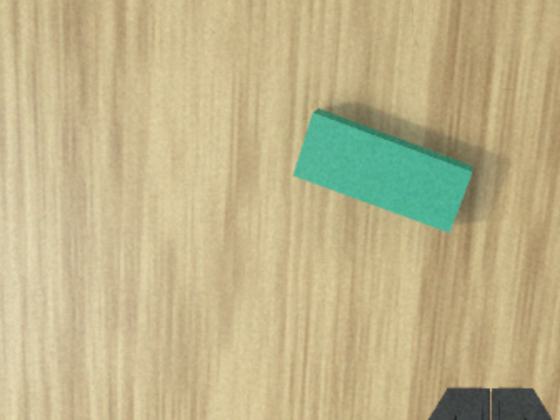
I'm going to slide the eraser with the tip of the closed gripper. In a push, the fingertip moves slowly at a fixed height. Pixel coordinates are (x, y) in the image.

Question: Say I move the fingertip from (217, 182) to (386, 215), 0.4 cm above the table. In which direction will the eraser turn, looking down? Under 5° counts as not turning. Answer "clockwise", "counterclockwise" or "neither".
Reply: neither
